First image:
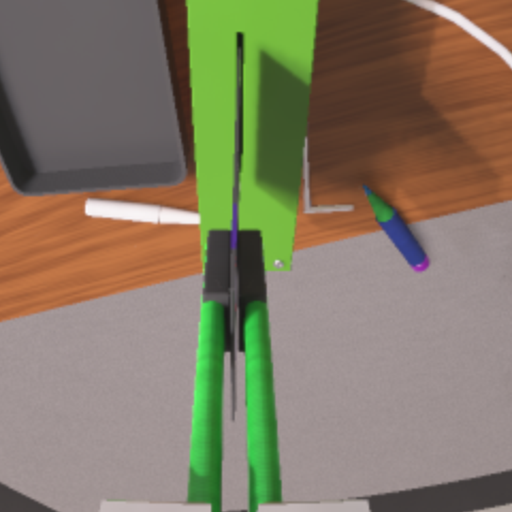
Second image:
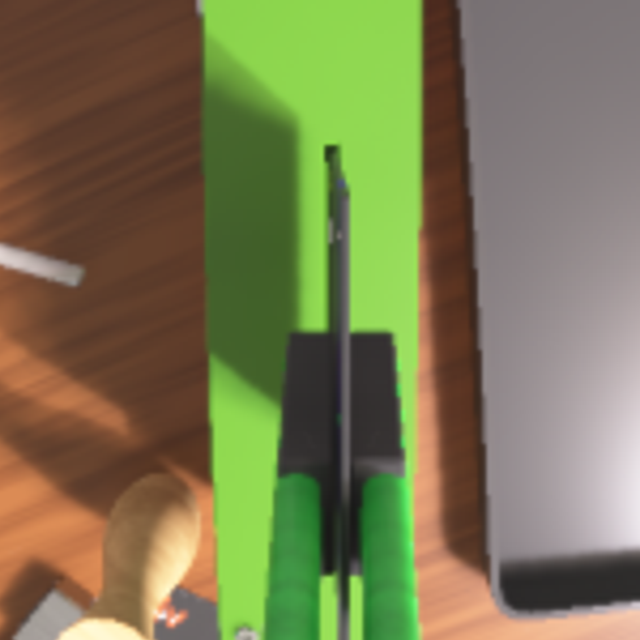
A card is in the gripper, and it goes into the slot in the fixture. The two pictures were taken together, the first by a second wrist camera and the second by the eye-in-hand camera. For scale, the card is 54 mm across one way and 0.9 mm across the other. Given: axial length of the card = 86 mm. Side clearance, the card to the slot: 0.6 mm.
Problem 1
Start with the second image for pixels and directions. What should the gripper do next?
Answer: It's lined up and straight, so push it straight in.
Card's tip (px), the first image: [238, 123]
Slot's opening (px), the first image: [239, 109]
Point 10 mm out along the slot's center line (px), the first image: [239, 126]
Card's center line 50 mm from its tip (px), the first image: [235, 241]
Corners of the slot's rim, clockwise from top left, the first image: [236, 33], [244, 33], [242, 173], [236, 173]
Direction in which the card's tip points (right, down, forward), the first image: [0.02, -0.78, 0.63]
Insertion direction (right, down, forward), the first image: [0.02, -0.77, 0.63]
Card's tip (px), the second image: [333, 311]
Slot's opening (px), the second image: [331, 301]
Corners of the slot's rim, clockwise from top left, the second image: [325, 146], [337, 146], [337, 448], [326, 448]
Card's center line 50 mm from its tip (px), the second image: [338, 386]
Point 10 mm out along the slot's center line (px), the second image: [332, 312]
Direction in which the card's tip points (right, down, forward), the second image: [-0.02, -0.29, 0.96]
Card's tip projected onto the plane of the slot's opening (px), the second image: [333, 302]
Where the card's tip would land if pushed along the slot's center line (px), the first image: [239, 108]
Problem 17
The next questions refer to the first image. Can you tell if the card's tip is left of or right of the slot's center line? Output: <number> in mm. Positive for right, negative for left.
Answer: -0.3
